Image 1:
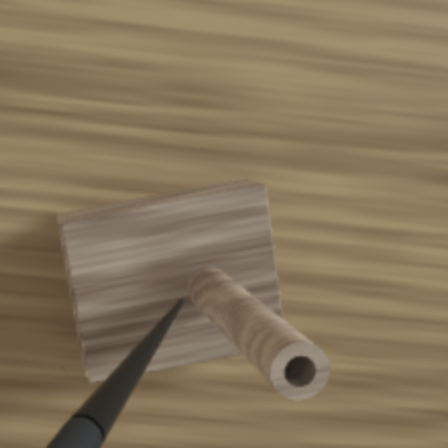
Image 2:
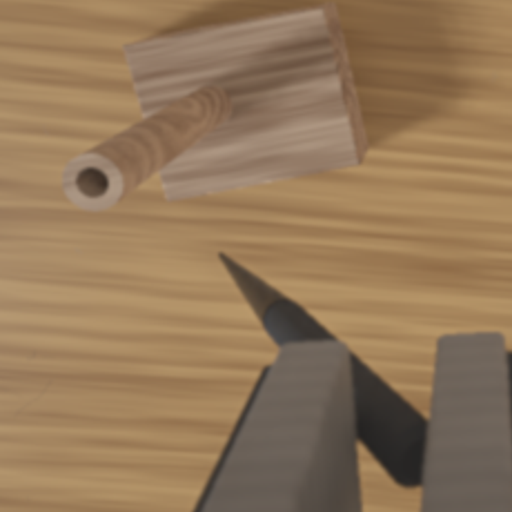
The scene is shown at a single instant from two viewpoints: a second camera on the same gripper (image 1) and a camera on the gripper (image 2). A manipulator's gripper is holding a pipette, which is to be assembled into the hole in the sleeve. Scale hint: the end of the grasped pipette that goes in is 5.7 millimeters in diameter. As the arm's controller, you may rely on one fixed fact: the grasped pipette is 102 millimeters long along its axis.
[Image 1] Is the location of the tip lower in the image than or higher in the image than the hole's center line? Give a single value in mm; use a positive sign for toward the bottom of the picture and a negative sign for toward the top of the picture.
-14.5

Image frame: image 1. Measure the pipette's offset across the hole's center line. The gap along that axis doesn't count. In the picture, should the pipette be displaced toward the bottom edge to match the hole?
Yes

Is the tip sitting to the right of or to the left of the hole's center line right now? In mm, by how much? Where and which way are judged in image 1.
23.8 mm left

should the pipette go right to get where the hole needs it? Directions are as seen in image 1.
yes

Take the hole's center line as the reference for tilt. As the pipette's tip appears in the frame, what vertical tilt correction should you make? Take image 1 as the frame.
Tip tilted down

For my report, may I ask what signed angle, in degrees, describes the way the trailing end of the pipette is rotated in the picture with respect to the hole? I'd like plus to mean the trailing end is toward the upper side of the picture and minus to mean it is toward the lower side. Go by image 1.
-9°
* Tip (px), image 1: (181,301)
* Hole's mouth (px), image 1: (300,371)
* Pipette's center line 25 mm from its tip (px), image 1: (141,356)
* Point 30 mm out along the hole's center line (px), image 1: (364,429)
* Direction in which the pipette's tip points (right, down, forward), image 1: [0.40, -0.33, 0.85]
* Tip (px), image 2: (220,255)
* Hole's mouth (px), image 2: (92,182)
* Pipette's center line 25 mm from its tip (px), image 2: (246,281)
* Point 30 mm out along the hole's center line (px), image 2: (7,237)
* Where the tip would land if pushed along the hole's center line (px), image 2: (223,251)
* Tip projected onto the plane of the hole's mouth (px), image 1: (179,299)

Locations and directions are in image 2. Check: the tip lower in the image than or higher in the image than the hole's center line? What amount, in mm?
14.5 mm lower

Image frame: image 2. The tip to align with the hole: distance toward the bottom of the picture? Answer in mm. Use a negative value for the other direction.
-14.5
